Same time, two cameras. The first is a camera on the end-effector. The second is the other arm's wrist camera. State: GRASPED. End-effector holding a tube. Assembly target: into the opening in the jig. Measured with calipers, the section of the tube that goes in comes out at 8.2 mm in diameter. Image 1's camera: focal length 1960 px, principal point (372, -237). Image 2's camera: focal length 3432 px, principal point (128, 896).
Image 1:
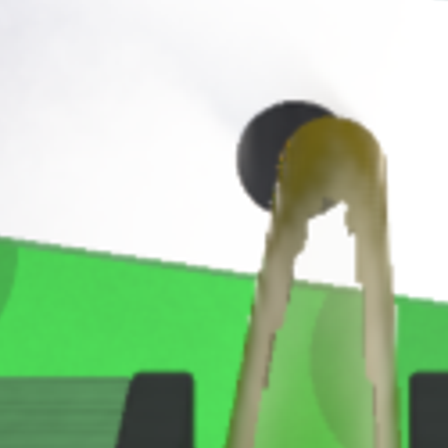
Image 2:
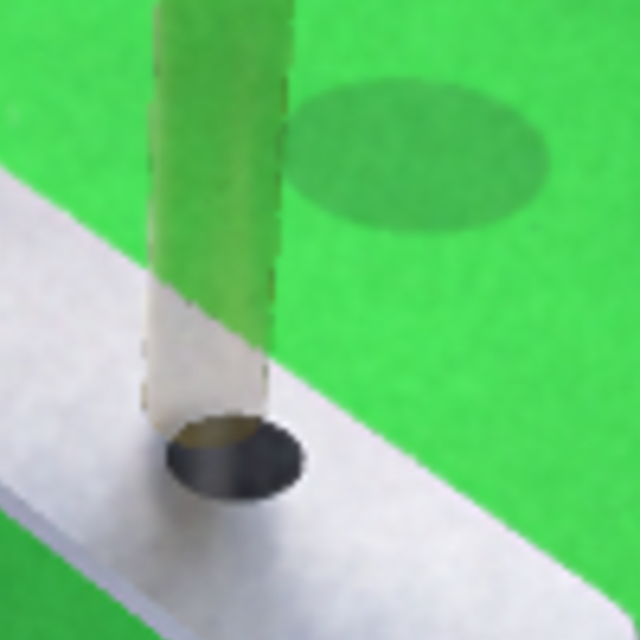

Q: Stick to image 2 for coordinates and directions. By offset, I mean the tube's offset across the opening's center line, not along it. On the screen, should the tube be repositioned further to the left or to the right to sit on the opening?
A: It should be repositioned further to the right.
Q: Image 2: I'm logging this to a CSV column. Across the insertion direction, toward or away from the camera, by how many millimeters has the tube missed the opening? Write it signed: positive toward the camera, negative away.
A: -2
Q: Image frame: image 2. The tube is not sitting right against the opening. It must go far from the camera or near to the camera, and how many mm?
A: Near to the camera, by 2 mm.
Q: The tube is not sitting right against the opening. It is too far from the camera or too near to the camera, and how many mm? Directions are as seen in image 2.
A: Too far from the camera, by 2 mm.
